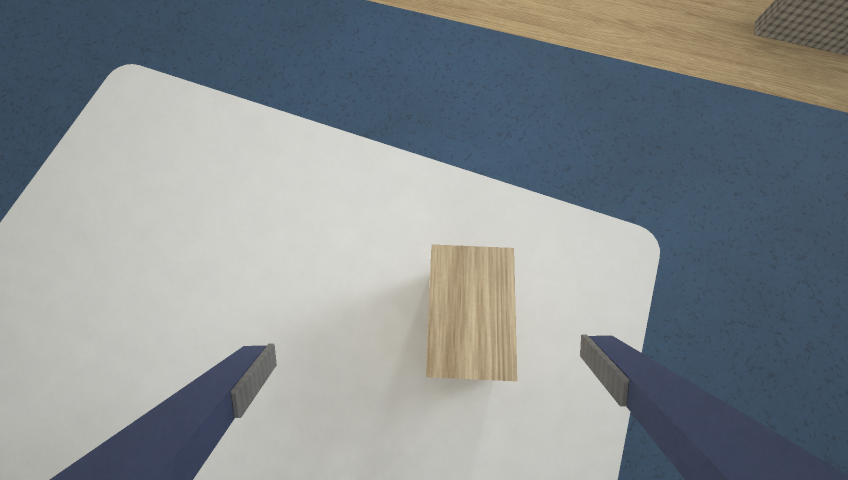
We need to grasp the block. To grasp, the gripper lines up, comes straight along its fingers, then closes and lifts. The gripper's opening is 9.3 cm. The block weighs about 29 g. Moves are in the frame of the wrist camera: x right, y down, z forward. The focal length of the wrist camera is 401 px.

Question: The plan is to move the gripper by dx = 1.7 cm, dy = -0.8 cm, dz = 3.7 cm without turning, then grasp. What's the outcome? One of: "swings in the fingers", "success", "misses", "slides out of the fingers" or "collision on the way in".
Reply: success
